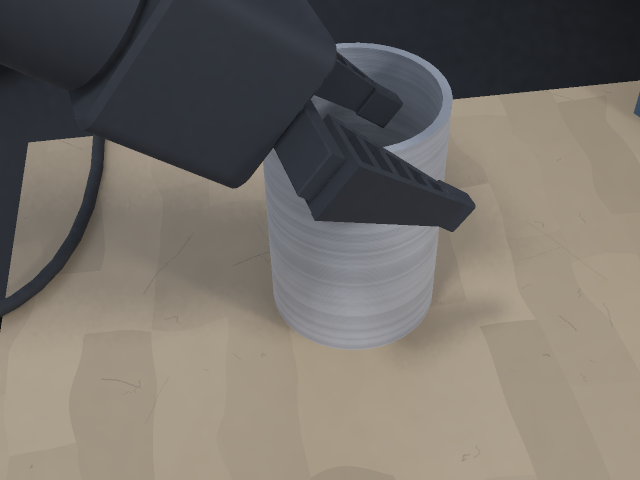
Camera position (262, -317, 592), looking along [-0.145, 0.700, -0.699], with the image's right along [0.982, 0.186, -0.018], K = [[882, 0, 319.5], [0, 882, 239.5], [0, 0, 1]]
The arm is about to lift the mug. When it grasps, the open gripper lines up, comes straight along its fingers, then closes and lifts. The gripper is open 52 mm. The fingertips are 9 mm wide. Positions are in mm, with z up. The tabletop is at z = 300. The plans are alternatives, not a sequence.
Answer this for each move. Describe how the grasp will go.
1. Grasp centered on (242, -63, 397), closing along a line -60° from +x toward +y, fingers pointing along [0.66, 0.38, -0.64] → It's held firmly, and lifts cleanly.
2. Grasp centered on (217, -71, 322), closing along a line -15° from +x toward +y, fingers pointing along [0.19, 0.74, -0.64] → A finger hits the mug on the way in.
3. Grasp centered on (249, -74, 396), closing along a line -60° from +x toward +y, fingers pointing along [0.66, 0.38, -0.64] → It's held firmly, and lifts cleanly.
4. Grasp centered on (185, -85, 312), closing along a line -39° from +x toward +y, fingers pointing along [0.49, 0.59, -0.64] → The fingers miss it, and close on air.
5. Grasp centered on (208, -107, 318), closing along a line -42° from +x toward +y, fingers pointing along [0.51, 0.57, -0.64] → The fingers miss it, and close on air.
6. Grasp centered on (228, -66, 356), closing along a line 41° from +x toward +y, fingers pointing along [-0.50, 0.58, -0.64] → A finger hits the mug on the way in.
